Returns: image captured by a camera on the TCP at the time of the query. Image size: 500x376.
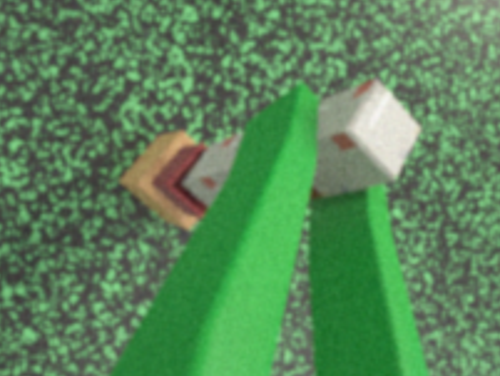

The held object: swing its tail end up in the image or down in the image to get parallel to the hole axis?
Down
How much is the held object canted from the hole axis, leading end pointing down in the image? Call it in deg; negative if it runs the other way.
11
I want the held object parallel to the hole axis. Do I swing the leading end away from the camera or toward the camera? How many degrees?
11° away
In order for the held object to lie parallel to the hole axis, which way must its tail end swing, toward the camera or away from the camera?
Toward
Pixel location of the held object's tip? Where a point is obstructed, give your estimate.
(214, 181)
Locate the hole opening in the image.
(204, 182)
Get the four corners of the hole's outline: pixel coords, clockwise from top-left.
(202, 147), (237, 179), (207, 217), (170, 185)
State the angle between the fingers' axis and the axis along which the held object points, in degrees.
57
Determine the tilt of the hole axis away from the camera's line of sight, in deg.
16
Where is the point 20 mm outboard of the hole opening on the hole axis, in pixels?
(223, 184)
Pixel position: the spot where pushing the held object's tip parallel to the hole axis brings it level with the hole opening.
(202, 180)
